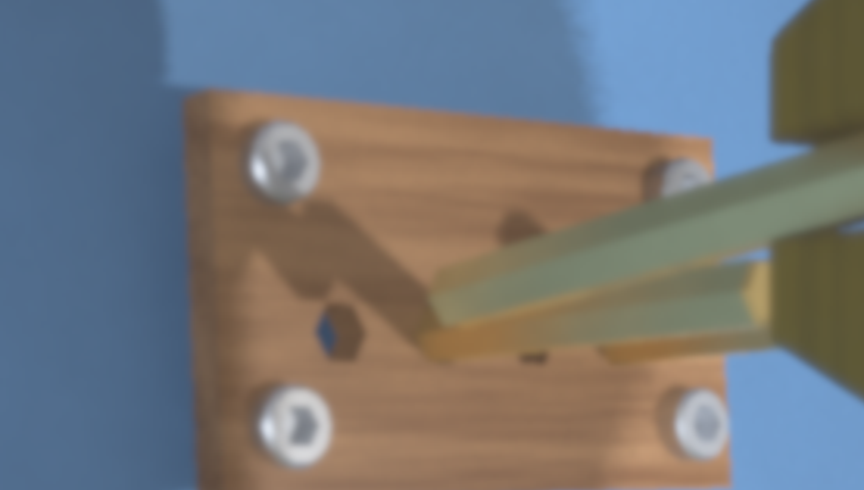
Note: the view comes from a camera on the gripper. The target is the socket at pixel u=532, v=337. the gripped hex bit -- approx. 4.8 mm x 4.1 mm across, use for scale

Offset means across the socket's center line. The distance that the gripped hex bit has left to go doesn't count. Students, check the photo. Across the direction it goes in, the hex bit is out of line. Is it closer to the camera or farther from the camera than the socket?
Closer
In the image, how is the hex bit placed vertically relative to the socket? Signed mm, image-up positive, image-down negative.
+3.7 mm
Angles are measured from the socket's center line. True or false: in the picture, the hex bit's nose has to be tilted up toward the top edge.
True
